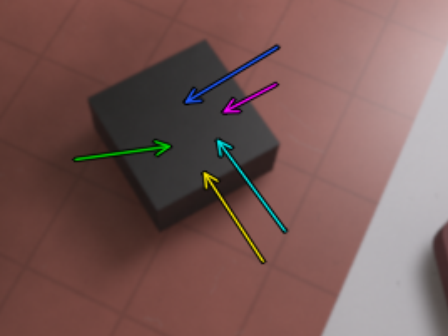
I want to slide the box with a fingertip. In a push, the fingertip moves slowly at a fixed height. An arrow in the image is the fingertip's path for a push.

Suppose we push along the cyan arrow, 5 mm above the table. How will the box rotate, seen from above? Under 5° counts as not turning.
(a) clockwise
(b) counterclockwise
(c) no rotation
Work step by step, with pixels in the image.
The push goes from (284, 230) to (218, 140).
In the image, it goes mostly up.
The center of mass is at (182, 135). Projected to the push's height, it's at (182, 145).
The push's line passes right of the center of mass.
Pushing up, right of the center of mass, turns it counterclockwise.
Answer: b
